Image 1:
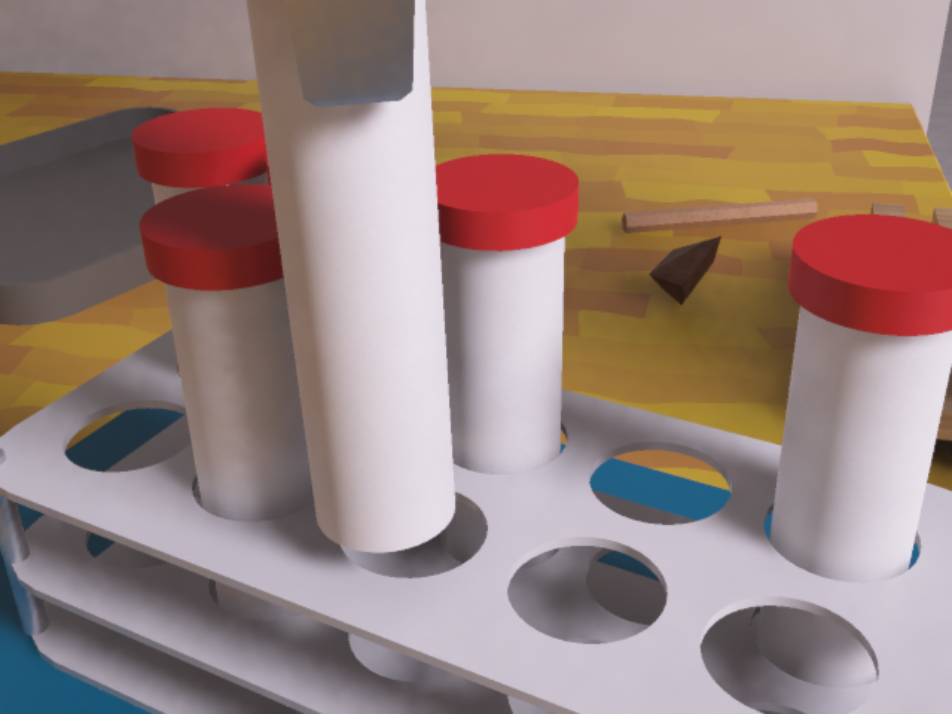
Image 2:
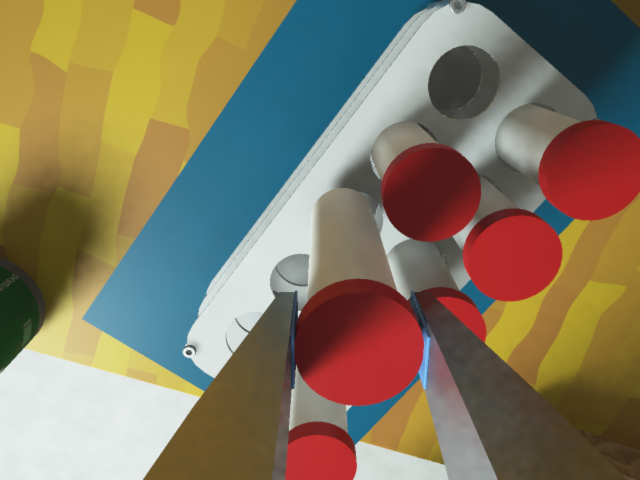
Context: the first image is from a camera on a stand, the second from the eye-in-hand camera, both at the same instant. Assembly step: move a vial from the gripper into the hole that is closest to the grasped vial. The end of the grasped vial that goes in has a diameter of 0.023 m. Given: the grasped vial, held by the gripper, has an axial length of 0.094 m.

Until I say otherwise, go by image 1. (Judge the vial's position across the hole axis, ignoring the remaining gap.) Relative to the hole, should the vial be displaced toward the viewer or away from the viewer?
Away from the viewer

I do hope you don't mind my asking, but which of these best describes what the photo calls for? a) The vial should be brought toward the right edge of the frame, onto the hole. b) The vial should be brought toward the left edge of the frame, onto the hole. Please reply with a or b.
a

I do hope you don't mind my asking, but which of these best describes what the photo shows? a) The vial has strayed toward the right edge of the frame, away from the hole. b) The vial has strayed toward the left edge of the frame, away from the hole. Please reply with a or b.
b
